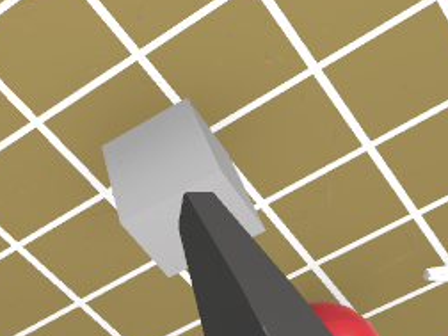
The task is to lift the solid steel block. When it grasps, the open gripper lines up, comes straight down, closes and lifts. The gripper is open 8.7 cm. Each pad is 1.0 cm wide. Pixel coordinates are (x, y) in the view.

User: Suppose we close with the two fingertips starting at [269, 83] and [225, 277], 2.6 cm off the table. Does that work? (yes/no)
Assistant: no
